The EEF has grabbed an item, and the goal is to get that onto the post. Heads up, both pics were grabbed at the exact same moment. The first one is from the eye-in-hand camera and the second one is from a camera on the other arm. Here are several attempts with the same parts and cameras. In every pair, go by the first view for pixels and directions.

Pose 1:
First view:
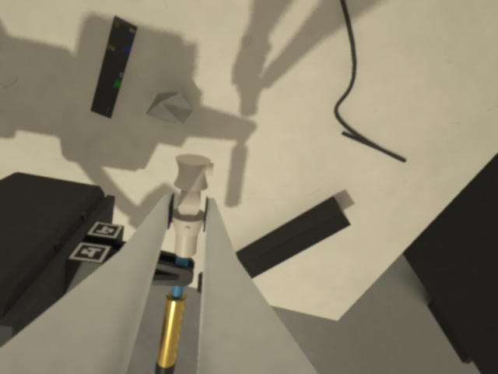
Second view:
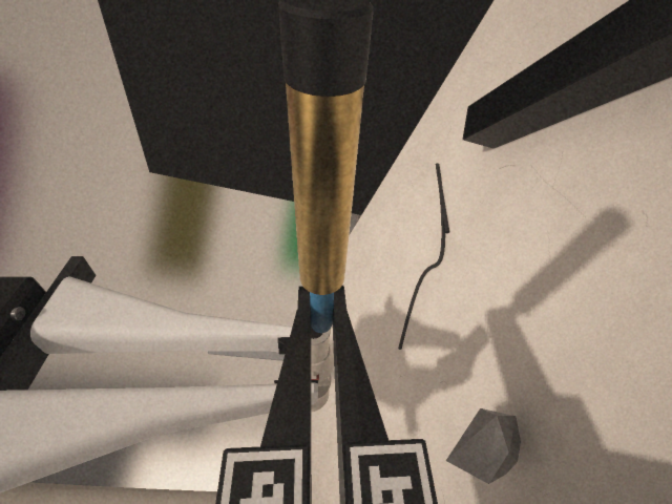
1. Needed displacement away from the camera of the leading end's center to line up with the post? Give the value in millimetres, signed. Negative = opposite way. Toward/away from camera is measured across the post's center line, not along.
2.8
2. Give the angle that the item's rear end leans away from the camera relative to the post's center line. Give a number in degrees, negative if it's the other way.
-2.2
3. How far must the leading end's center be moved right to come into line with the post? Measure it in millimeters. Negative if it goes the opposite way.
-1.1
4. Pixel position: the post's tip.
(182, 256)
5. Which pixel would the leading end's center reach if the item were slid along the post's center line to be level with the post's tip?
(184, 258)
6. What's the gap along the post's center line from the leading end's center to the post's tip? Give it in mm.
4.6 mm

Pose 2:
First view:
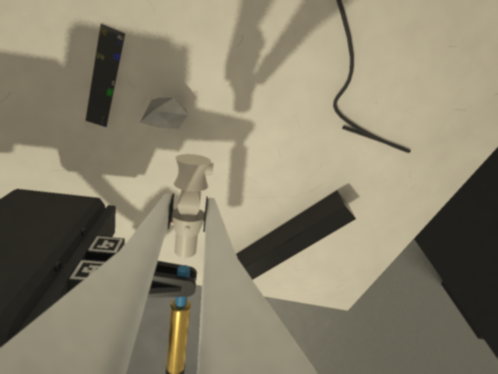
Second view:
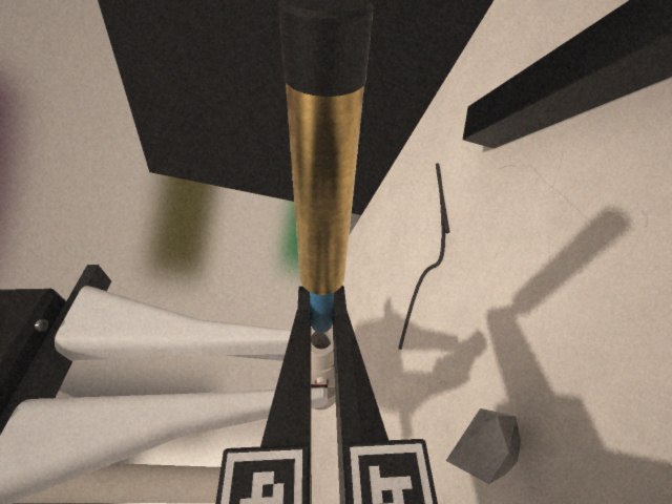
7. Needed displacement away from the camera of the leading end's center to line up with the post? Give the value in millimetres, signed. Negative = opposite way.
0.0
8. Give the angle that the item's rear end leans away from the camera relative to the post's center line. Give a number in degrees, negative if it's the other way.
0.0
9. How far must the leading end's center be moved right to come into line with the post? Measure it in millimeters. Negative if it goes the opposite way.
0.0
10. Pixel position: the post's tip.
(184, 267)
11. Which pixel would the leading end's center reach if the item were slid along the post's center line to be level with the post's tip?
(184, 267)
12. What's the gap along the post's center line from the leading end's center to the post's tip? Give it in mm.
10.1 mm

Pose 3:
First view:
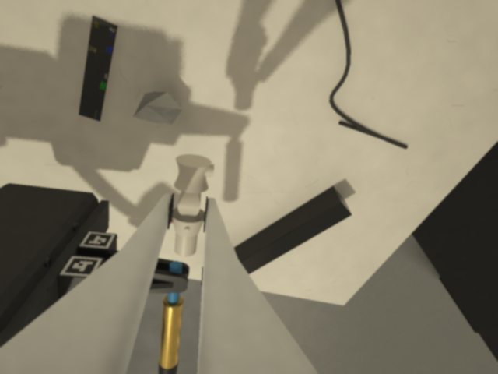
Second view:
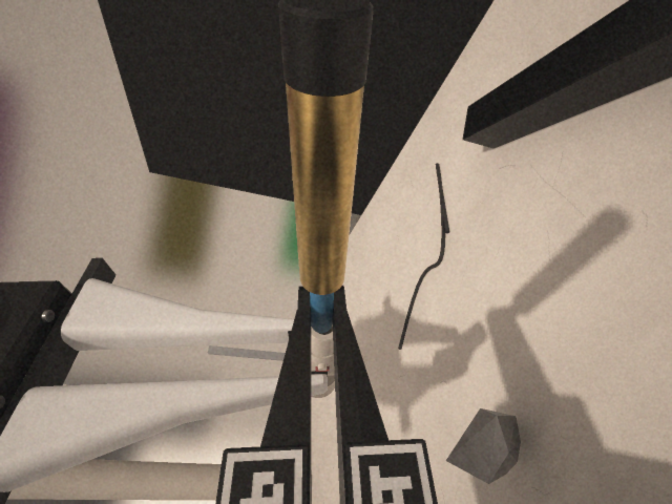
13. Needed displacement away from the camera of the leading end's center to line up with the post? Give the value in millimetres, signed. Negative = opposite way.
-0.9
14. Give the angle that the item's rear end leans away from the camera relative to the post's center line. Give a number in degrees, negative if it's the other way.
-2.1
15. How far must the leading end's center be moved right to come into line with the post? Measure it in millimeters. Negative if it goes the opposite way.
-4.4
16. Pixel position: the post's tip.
(176, 263)
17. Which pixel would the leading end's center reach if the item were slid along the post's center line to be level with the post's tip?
(184, 262)
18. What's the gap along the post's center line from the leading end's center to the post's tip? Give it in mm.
8.2 mm

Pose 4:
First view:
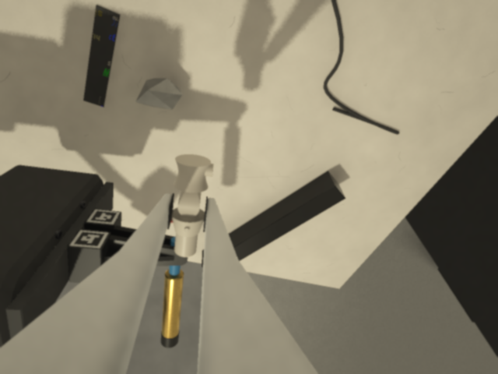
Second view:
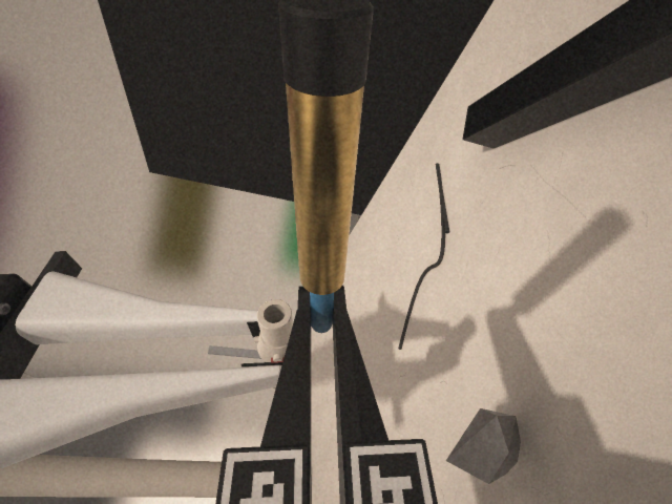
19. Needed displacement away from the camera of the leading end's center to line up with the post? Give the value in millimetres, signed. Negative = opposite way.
16.5
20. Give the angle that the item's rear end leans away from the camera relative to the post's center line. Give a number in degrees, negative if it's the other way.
0.0
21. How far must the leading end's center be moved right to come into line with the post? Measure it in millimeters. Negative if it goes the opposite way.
-5.5
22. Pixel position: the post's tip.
(176, 238)
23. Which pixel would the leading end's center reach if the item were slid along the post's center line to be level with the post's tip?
(185, 254)
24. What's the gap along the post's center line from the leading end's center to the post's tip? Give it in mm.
2.7 mm
